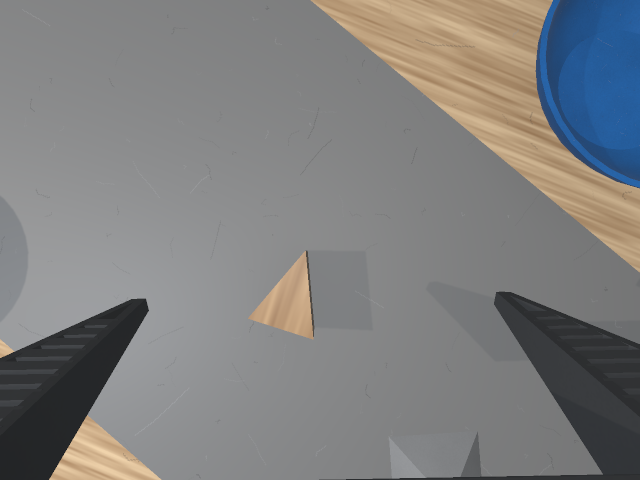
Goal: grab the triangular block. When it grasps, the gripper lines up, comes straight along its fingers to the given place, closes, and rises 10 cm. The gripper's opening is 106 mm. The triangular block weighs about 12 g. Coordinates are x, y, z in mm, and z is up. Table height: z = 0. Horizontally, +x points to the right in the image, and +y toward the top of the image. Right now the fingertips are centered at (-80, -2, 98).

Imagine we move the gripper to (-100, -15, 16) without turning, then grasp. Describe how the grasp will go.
It's held firmly, and lifts cleanly.

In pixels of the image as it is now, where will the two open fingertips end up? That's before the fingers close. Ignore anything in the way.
(183, 306) and (383, 302)

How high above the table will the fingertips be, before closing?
16 mm
